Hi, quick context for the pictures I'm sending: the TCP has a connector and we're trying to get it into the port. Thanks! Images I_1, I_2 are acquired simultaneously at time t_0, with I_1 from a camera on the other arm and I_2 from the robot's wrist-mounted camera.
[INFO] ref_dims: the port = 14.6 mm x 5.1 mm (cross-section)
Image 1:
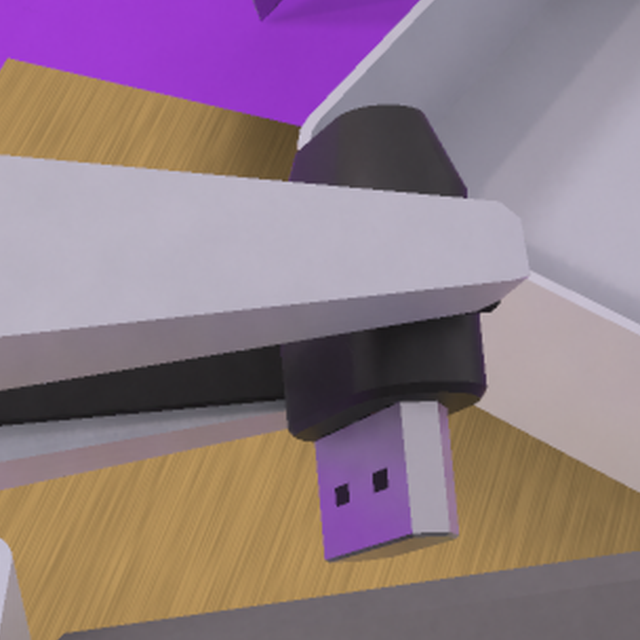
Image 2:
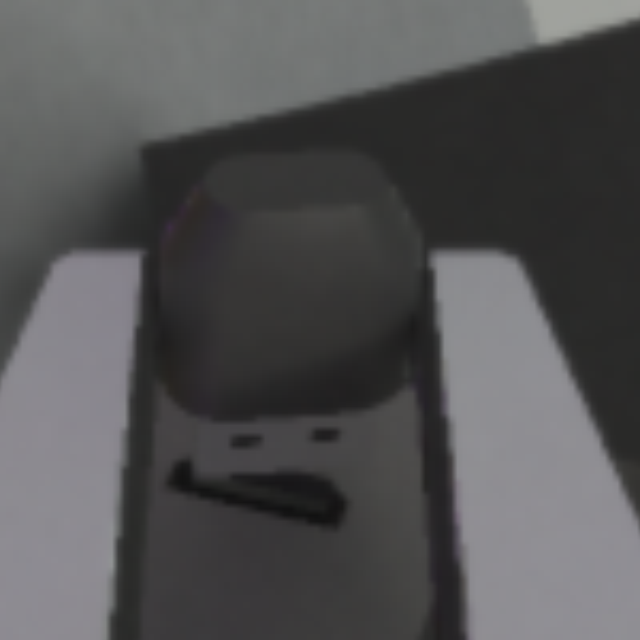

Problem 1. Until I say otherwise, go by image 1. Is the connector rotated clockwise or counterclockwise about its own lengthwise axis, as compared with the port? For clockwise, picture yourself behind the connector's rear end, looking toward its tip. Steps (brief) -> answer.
Across its tip, its midline runs from (366, 551) to (426, 548)
Matched to the port, that would run from (363, 552) to (429, 546)
So it's rolled about 25° counterclockwise
=> counterclockwise

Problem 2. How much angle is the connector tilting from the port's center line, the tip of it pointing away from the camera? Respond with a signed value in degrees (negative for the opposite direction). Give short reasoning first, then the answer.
Tip at (396, 549)
20 mm back along its center line: (370, 263)
If it were straight, that would be at (354, 266)
The difference has a component of 1.6 px toward the camera
At about 4.01 px/mm, that's 1.6 / 4.01 = 0.4 mm
Its rear end leans asin(0.4 / 20) = 1° that way, so its tip points away from the camera
=> 1

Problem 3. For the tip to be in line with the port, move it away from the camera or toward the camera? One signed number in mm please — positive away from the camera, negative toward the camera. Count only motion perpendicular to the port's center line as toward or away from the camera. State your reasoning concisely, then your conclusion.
Image 1: tip at (396, 549), port at (392, 613)
Image 2: tip at (280, 452), port at (259, 486)
Let g be the gap along the axis, d the offset away from image 1's camera, and s the offset to the right in image 1
s ≈ 0.9 mm
In image 1 it looks 4.2 mm out along the axis: 1.0 g - 0.08 d = 4.2
In image 2 it looks 1.7 mm across the axis (right is positive): -0.94 d + 0.33 s = 1.7
Solving: g = 4.1 mm, d = -1.5 mm
=> 1.5

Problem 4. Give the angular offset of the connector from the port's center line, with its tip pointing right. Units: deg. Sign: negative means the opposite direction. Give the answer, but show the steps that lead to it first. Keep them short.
Tip at (396, 549)
20 mm back along its center line: (370, 263)
If it were straight, that would be at (354, 266)
The difference has a component of 15.8 px right
At about 14.37 px/mm, that's 15.8 / 14.37 = 1.1 mm
Its rear end leans asin(1.1 / 20) = 3° that way, so its tip points left
=> -3

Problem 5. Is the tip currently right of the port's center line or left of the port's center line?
right

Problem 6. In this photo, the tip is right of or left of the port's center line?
right
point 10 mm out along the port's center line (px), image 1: (371, 469)
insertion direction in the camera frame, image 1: [0.14, 0.97, -0.17]
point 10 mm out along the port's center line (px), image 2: (258, 410)
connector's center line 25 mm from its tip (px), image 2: (293, 224)
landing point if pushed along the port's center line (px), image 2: (280, 483)
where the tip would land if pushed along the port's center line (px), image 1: (405, 609)

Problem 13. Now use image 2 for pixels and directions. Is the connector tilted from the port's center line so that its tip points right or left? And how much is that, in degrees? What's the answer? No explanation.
left, 2 degrees

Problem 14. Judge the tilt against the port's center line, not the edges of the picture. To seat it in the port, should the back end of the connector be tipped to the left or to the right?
left
